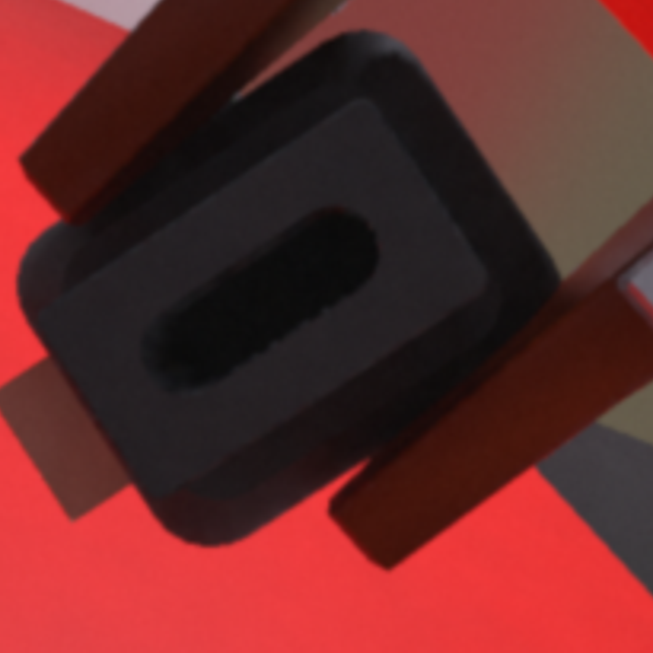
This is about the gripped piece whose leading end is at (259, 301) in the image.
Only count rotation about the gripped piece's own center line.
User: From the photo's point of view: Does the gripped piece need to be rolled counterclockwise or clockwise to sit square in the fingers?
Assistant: Counterclockwise

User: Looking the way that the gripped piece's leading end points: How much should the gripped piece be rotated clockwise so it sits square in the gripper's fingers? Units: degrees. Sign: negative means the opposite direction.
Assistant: 9

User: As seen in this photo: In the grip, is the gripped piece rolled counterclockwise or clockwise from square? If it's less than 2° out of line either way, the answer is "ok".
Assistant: Clockwise
